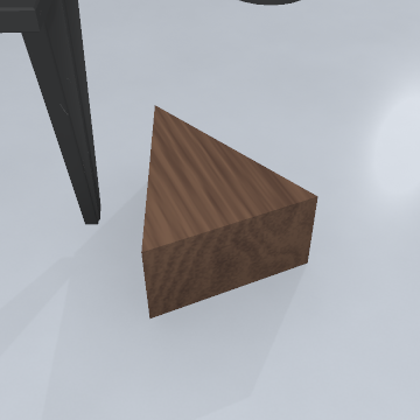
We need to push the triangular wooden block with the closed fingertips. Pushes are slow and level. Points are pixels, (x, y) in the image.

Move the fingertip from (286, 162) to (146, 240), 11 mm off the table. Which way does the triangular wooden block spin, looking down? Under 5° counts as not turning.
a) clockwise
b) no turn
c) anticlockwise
c
